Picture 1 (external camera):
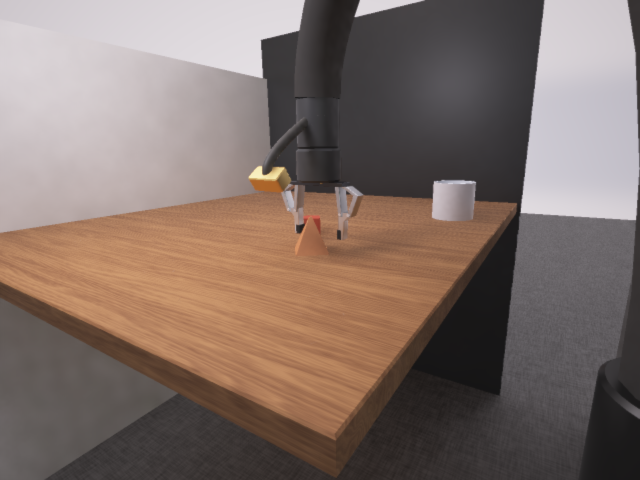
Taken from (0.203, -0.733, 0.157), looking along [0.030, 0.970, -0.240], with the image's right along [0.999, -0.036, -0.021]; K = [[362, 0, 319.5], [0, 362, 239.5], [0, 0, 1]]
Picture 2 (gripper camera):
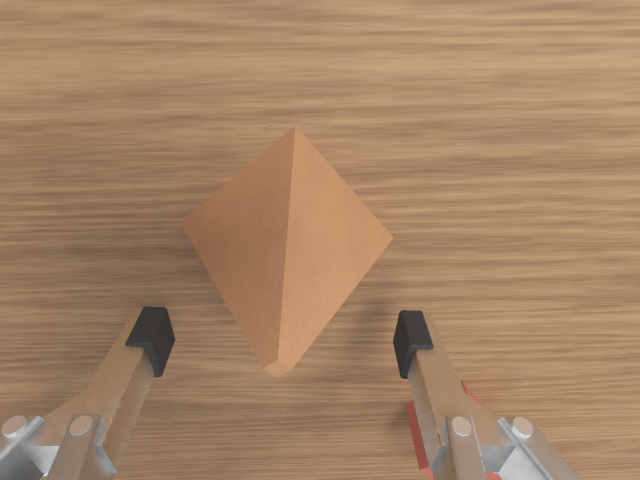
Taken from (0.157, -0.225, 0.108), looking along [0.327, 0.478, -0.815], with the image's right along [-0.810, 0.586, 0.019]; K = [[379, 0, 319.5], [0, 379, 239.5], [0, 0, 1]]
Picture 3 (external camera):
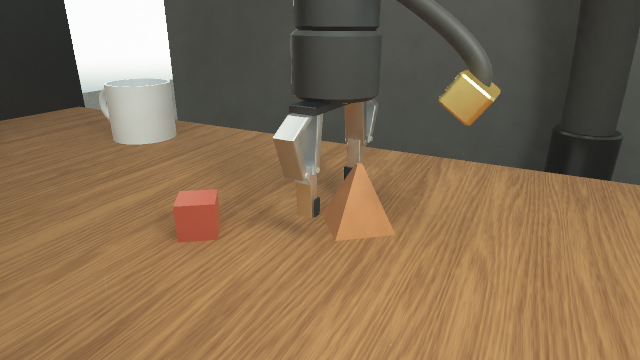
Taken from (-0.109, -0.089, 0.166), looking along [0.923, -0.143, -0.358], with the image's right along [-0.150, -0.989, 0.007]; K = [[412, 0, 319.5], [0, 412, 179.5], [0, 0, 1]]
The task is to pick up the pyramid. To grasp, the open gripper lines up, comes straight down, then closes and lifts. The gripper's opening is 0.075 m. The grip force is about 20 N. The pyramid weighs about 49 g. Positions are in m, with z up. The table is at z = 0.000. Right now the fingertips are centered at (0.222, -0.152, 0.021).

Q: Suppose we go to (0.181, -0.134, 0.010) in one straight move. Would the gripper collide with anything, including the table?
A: Yes.
